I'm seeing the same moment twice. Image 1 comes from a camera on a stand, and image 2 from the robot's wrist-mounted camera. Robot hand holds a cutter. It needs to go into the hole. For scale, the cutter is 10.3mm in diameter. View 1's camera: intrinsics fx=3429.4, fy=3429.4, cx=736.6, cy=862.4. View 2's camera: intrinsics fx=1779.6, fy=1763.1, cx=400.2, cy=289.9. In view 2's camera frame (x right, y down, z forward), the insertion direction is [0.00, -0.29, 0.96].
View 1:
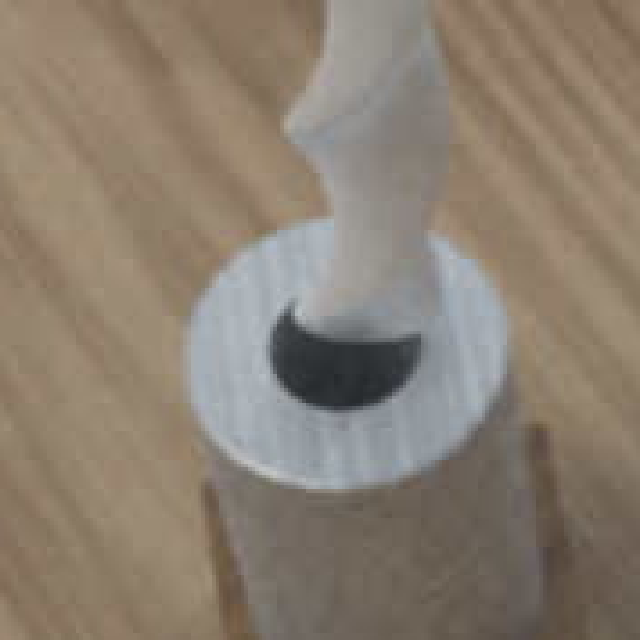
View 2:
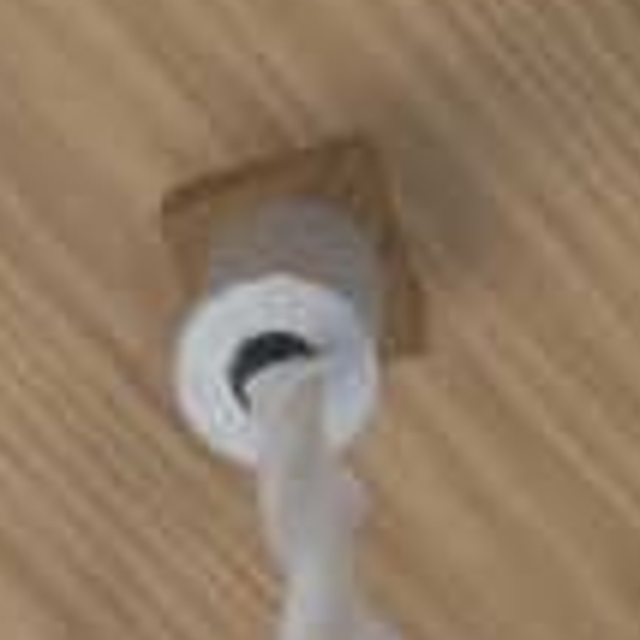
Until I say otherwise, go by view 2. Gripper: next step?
Swing the cutter's tail end 9° left and 6° to the near side, pivoting on its leading end. Shift the cutter 1.7 mm left and 1.2 mm to the far side. Then push it straight in.
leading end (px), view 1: (368, 310)
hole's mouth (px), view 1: (345, 346)
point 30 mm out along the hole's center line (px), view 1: (285, 69)
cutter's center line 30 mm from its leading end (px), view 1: (367, 88)
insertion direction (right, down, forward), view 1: [0.02, 0.43, 0.90]
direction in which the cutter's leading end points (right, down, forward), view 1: [-0.10, 0.29, 0.95]
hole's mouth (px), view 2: (276, 376)
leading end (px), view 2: (292, 379)
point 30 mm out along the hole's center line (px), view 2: (256, 483)
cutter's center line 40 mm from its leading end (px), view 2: (329, 587)
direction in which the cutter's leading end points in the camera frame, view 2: [-0.14, -0.41, 0.90]
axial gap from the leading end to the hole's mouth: 3.3 mm
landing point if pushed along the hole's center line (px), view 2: (293, 369)
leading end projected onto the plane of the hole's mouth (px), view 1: (373, 338)

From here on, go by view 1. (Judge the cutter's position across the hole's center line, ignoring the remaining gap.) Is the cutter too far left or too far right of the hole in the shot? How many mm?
Right, 2.0 mm
